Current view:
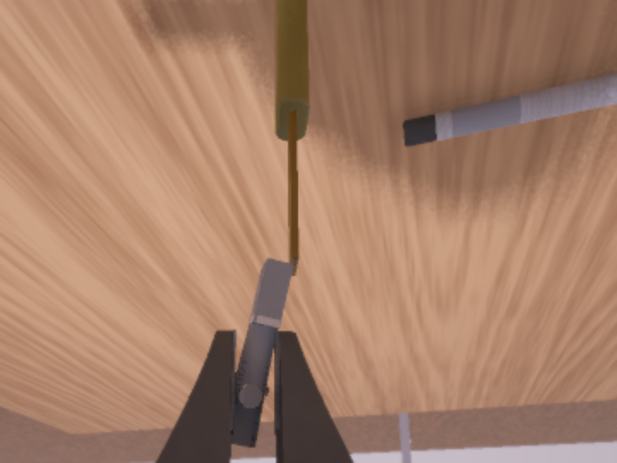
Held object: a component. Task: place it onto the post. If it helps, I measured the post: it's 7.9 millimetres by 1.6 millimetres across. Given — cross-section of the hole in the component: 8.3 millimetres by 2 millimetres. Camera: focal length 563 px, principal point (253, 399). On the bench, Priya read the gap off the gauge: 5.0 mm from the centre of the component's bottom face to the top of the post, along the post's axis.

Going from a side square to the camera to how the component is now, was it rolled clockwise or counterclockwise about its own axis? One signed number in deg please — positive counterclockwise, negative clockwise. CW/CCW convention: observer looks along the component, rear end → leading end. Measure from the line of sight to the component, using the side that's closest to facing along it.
-4.8

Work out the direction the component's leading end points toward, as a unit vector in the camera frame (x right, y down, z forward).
[0.22, -0.97, -0.02]

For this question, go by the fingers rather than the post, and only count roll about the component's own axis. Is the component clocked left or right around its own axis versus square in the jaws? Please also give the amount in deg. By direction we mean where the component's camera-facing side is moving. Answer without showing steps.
right, 4.1°

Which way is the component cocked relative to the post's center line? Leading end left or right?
right

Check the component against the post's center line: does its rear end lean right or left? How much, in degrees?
left, 13.3°

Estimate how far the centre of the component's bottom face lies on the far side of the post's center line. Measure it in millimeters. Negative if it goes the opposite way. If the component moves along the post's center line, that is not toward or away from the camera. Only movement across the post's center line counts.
-9.5

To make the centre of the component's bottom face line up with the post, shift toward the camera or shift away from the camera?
away

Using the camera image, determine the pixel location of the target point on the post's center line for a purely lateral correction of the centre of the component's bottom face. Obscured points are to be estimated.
(294, 287)

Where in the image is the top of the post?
(293, 268)

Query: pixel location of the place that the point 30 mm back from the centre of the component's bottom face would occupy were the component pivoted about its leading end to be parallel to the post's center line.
(277, 403)

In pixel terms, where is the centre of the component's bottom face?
(276, 266)

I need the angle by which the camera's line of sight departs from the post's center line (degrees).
60.0°

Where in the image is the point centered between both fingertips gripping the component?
(255, 333)

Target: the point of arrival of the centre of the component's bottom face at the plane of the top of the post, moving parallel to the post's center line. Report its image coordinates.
(276, 245)

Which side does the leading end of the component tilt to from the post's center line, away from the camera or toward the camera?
toward

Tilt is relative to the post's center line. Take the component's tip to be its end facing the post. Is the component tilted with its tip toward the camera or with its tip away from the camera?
It's tilted 17.2° with its tip toward the camera.

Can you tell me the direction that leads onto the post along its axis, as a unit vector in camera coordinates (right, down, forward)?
[0.01, -0.96, 0.29]

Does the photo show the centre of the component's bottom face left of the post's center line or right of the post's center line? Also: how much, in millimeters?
left, 3.7 mm

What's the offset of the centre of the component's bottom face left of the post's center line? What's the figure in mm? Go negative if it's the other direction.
3.7

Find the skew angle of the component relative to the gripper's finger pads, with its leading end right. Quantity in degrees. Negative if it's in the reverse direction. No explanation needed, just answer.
11.9

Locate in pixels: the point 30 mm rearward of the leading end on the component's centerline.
(245, 405)

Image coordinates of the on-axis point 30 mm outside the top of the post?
(295, 393)

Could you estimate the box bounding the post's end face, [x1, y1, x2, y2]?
[289, 259, 298, 276]
